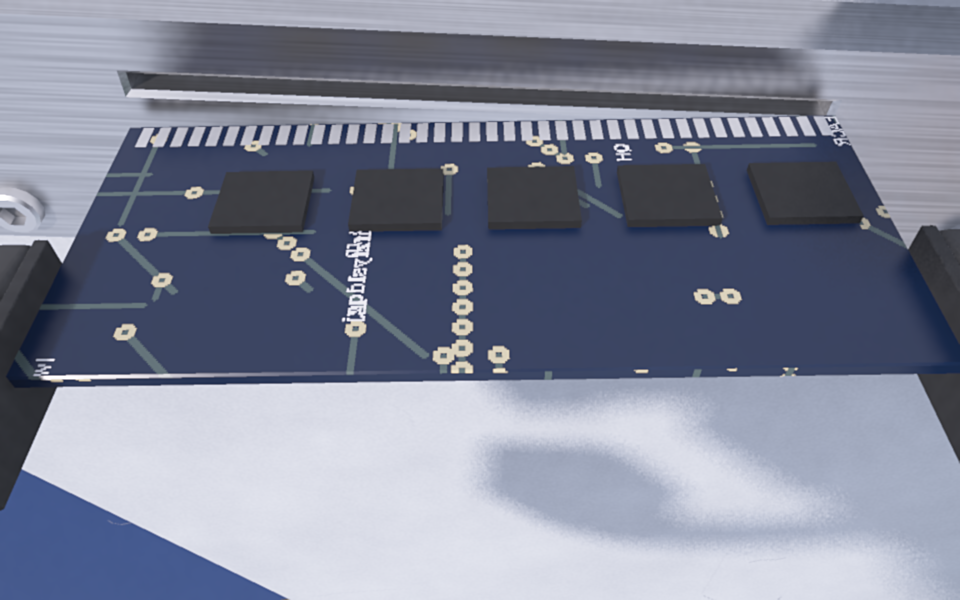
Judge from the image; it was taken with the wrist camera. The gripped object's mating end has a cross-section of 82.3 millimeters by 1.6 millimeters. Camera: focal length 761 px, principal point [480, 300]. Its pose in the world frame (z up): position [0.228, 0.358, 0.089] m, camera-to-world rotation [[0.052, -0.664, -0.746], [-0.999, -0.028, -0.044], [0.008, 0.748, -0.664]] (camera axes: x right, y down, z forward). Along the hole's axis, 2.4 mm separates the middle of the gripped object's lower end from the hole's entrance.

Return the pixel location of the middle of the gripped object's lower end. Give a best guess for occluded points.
[481, 126]

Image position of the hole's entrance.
[486, 98]

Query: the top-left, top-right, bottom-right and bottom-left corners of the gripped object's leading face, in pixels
[146, 126], [818, 114], [814, 125], [151, 137]

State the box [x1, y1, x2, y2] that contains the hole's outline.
[136, 76, 823, 119]

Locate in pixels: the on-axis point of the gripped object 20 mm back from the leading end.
[483, 244]

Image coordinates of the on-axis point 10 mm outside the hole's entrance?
[487, 150]

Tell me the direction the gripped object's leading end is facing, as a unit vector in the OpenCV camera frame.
[-0.01, -0.75, 0.66]

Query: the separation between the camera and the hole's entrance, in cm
9.3 cm

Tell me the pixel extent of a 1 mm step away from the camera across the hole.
7.3

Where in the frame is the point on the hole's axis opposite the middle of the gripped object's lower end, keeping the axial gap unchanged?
[486, 110]

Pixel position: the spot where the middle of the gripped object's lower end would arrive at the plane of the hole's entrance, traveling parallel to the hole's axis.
[481, 114]

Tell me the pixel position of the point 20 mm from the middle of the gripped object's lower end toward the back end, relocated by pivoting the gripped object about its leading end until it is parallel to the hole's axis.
[483, 244]

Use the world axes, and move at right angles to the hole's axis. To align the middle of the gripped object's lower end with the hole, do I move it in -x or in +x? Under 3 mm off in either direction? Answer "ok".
ok

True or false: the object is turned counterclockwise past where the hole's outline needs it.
True

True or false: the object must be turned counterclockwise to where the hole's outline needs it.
False

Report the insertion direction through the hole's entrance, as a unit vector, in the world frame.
[0.00, 0.00, -1.00]

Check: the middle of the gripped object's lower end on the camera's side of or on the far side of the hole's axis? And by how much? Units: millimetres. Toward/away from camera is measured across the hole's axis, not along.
2.1 mm to the far side

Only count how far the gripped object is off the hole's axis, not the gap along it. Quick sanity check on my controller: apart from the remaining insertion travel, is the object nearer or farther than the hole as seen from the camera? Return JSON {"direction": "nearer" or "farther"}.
{"direction": "farther"}

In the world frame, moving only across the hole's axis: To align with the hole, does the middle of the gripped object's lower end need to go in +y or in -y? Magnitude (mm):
0.4 mm -y

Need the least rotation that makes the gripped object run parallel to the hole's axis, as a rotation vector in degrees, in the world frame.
[0, 0, 0]

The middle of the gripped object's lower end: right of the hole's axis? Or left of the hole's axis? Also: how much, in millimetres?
0.6 mm left

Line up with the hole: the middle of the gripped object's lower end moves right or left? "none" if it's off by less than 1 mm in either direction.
none

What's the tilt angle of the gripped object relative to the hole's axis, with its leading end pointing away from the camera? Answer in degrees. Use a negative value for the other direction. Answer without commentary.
0
